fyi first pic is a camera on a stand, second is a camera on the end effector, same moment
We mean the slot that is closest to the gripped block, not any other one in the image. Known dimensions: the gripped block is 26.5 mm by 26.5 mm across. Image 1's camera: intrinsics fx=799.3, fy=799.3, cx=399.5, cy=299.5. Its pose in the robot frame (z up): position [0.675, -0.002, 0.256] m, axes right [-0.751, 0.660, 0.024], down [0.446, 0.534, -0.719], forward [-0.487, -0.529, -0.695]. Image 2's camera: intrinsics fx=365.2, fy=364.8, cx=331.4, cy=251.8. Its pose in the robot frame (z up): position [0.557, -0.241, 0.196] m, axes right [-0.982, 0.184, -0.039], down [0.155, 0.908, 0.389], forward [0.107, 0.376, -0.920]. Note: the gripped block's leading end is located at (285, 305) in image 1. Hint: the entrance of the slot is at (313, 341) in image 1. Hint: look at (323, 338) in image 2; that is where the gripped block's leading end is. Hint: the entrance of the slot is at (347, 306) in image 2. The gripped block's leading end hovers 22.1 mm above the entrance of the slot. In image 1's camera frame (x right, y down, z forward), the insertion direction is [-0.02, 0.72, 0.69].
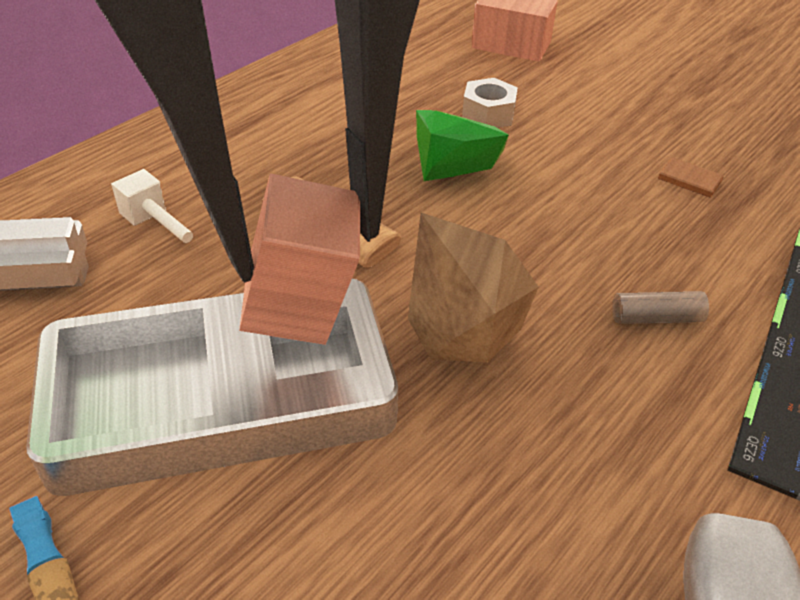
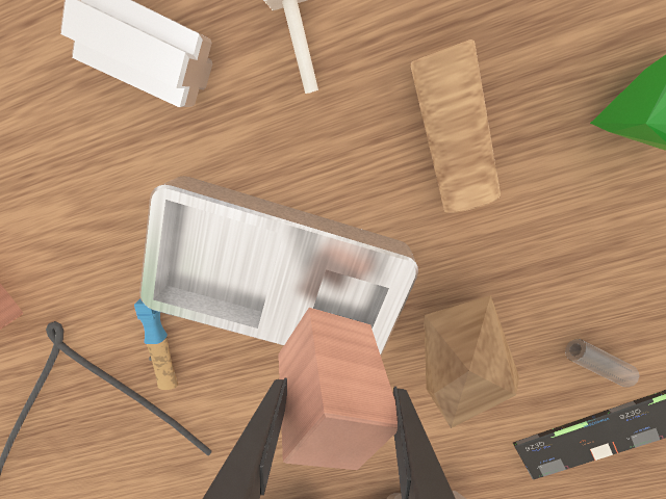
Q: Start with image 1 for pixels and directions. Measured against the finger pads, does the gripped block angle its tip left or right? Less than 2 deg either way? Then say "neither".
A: Left
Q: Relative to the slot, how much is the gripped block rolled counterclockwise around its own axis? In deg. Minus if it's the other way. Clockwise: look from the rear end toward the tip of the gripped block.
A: -11
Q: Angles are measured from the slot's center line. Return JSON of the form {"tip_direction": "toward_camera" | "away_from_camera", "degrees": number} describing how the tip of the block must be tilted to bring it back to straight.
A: {"tip_direction": "toward_camera", "degrees": 8}
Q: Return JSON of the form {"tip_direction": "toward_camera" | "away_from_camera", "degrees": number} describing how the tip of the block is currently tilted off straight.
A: {"tip_direction": "away_from_camera", "degrees": 8}
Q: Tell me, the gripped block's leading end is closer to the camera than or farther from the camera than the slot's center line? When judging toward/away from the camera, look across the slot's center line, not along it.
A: Closer
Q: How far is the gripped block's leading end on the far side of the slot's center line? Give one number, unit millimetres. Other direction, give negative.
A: -4.4
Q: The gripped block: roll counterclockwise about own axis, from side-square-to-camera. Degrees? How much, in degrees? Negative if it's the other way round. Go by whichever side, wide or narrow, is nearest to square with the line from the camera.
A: 10
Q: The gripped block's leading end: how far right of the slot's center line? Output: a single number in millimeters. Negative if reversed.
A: -8.0
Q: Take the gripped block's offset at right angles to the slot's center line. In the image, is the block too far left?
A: Yes
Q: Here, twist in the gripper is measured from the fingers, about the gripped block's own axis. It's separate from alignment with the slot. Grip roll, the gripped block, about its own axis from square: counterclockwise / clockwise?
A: Clockwise
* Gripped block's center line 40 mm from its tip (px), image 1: (312, 217)
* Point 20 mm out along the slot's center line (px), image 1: (310, 298)
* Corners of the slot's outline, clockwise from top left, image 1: (266, 318), (346, 306), (362, 365), (276, 379)
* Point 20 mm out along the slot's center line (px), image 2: (347, 333)
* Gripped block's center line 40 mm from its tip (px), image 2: (341, 440)
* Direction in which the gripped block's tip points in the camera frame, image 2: [-0.15, -0.58, 0.80]
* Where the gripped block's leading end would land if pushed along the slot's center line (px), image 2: (326, 307)
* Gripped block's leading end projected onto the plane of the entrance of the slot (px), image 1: (290, 352)
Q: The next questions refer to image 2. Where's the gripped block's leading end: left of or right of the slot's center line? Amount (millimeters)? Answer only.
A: Left, 9.0 mm
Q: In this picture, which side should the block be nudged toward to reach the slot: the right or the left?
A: It should be nudged toward the right.
